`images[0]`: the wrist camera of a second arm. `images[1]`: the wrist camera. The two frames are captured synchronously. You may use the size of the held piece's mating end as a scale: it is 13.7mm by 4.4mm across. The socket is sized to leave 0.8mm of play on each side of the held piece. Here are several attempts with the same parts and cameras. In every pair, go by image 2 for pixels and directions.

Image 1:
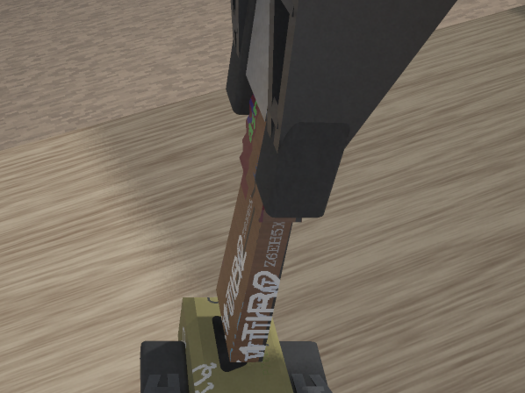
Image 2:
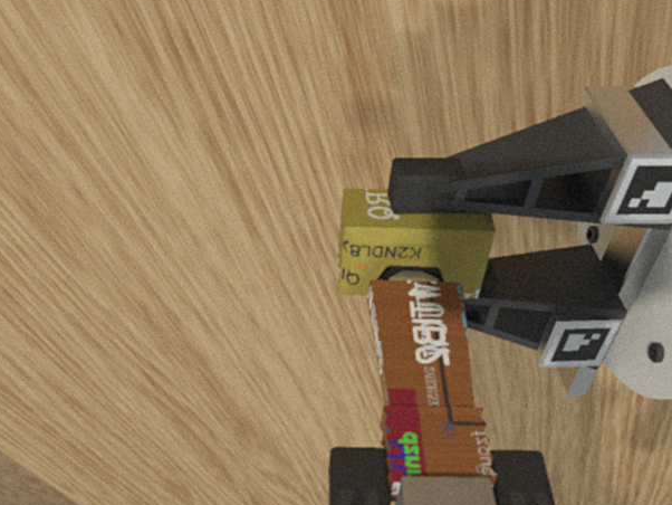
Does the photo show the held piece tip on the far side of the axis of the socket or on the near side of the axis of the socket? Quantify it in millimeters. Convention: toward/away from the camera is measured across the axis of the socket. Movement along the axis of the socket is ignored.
0.8 mm to the near side

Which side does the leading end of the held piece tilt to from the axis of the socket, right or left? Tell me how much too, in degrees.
0°

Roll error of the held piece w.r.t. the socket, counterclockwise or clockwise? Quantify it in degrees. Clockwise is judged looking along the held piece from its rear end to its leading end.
0°
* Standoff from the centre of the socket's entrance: 0.2 mm

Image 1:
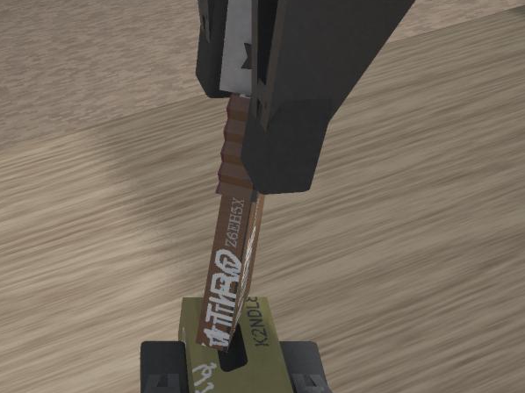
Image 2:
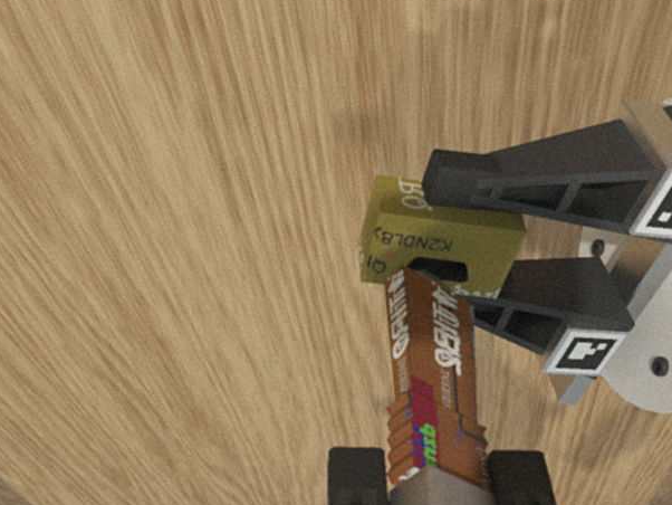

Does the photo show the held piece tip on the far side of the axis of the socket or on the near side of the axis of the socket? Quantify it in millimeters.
1.0 mm to the far side

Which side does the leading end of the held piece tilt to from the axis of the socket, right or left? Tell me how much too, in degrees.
4° right

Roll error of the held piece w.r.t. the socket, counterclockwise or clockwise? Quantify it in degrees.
24° clockwise
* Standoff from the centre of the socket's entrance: 0.6 mm

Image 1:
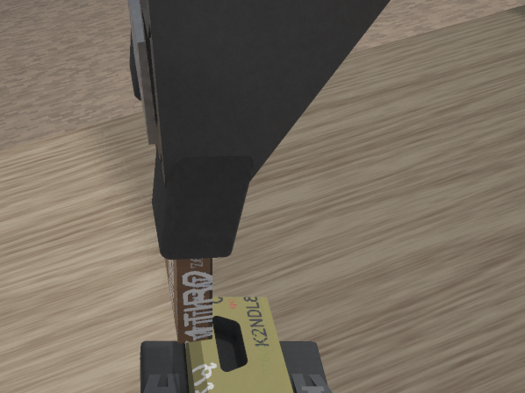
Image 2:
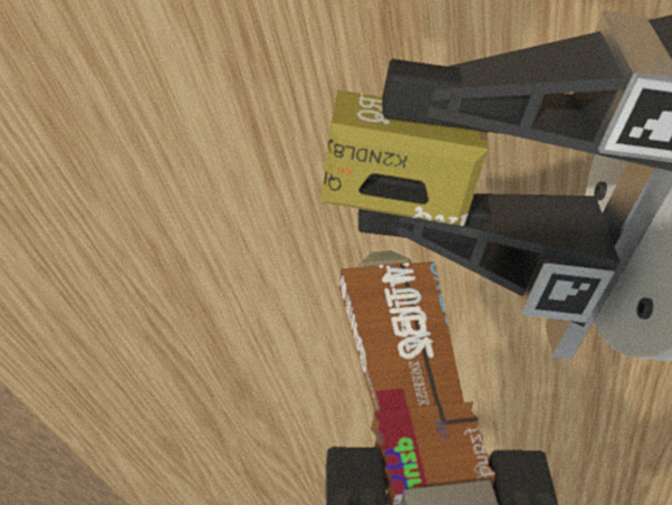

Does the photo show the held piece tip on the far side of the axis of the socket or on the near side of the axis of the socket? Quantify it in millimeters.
9.9 mm to the far side

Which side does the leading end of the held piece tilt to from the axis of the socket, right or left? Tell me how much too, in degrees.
15° left

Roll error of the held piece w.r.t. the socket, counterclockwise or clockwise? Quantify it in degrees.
4° counterclockwise
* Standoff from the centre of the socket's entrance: 10.1 mm

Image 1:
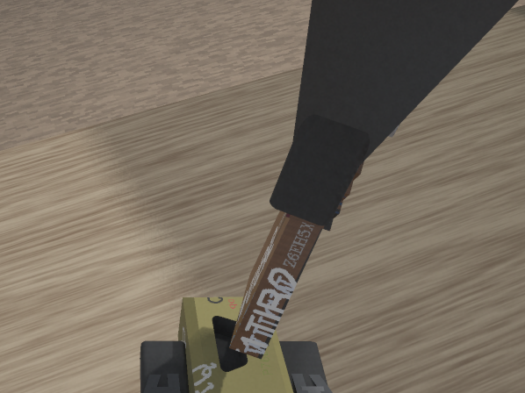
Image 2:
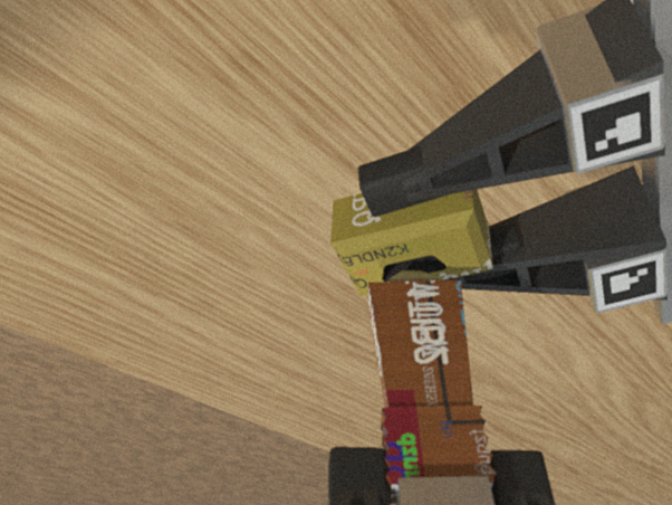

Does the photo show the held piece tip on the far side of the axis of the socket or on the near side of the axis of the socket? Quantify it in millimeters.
3.0 mm to the near side

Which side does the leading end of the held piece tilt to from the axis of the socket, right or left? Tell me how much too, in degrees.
4° left

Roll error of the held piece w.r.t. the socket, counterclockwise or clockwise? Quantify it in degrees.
21° clockwise
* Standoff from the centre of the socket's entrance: 4.3 mm
